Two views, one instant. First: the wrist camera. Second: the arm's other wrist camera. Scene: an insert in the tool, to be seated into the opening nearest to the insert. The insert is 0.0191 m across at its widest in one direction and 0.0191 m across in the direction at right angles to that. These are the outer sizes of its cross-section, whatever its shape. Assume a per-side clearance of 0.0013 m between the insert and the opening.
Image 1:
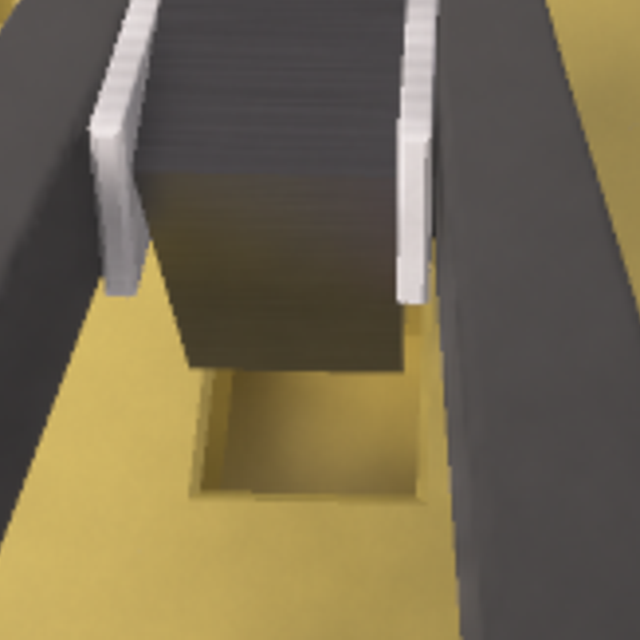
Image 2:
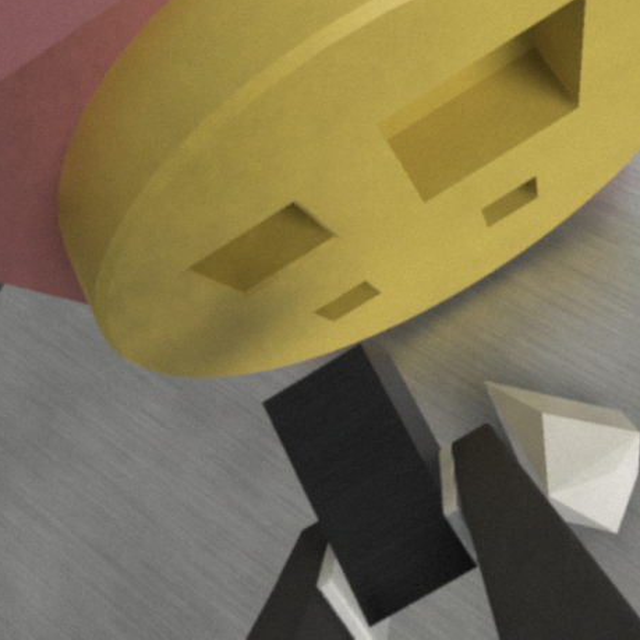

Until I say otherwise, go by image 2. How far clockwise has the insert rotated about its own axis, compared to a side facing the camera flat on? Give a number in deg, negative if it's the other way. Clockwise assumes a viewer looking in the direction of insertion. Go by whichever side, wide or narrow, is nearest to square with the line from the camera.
-15
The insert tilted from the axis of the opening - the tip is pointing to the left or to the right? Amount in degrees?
0 deg
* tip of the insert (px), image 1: (304, 265)
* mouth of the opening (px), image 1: (316, 378)
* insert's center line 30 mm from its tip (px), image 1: (284, 107)
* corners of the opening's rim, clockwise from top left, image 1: (224, 273), (423, 277), (416, 493), (198, 488)
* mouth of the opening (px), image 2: (267, 255)
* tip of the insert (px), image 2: (330, 376)
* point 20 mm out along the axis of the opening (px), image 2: (314, 348)
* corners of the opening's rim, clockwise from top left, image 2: (186, 272), (293, 205), (336, 240), (245, 296)
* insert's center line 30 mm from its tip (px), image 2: (411, 534)
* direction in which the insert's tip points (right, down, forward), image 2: [-0.48, -0.84, 0.25]
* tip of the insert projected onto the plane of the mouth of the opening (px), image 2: (269, 257)
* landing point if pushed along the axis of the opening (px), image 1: (318, 367)
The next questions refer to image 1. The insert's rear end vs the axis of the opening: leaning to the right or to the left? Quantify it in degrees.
0 deg
